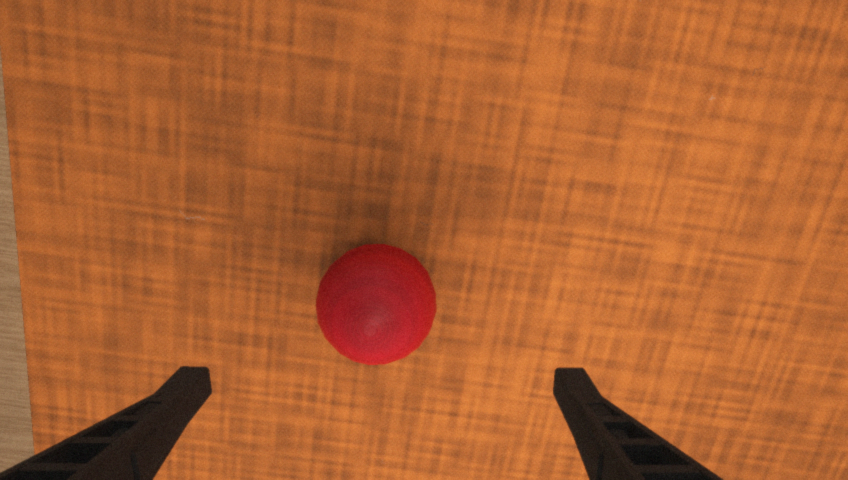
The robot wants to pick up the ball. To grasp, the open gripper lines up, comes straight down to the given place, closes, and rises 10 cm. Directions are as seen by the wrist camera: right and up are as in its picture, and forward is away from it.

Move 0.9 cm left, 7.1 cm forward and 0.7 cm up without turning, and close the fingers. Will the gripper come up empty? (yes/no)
no

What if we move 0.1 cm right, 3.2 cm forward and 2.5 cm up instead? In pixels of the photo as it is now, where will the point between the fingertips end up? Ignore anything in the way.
(393, 267)

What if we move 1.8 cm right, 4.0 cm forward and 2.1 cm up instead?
(447, 278)

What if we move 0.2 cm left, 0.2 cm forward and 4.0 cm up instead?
(376, 216)
